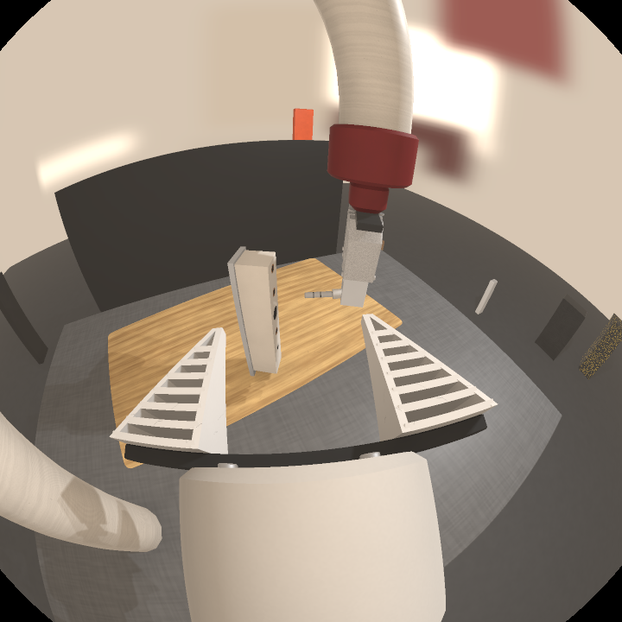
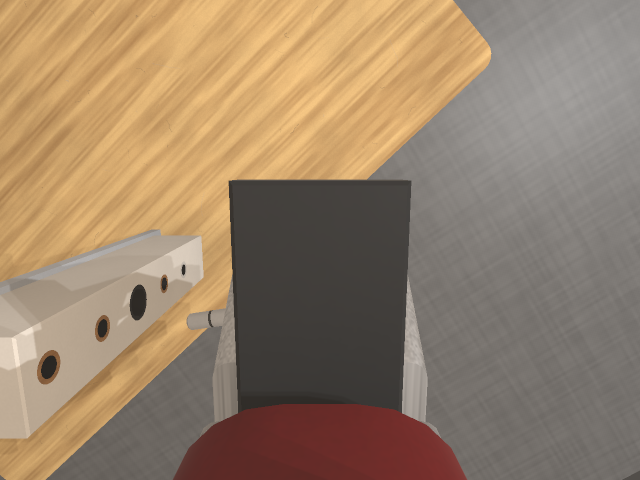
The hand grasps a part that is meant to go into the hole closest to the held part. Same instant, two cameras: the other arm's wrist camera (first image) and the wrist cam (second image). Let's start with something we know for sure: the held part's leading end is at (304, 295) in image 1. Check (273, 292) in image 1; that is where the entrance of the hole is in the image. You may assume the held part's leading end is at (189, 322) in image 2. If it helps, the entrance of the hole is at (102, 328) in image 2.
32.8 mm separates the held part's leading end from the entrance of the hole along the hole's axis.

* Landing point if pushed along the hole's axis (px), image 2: (104, 322)
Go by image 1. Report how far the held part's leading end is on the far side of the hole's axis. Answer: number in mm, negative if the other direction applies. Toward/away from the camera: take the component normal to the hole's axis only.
2.4
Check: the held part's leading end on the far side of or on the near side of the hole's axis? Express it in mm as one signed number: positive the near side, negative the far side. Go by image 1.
-2.4
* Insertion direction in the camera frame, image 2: [-1.00, 0.00, 0.00]
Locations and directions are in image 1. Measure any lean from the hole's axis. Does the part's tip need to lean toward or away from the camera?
It needs to lean away from the camera.
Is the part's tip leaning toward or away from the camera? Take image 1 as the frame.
It's leaning toward the camera.
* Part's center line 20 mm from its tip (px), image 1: (323, 294)
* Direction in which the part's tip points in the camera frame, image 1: [-1.00, 0.05, -0.01]
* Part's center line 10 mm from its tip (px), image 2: (213, 318)
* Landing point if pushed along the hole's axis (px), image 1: (274, 292)
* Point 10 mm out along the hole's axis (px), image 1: (283, 293)
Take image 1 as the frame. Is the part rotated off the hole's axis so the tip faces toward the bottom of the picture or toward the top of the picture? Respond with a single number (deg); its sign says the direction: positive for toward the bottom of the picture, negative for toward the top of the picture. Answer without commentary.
9.1
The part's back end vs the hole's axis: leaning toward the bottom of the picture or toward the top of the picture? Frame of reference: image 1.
Up
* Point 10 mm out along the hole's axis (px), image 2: (128, 328)
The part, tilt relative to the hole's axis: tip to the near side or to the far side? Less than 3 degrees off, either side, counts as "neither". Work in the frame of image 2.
Far side
